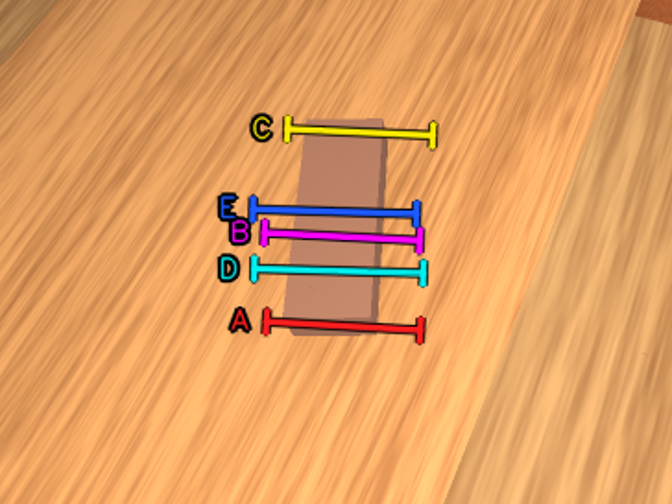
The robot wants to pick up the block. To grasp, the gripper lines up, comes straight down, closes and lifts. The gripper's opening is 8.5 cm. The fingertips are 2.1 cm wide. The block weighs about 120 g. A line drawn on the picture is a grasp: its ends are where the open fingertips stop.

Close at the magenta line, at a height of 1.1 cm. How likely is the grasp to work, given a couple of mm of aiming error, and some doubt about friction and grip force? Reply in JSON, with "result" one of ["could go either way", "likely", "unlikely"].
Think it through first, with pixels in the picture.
Open fingertips: [264, 232] and [419, 240]
Way in: clear.
The fingers overlap it by 1.4 cm from their tips.
Width at the pads: 4.4 cm
Once gripped, the pads press on it head-on.
Weight: about 120 g
Center of mass: [340, 222], 0.8 cm horizontally from the middle of where it's gripped
The pads can hold that.
Answer: {"result": "likely"}
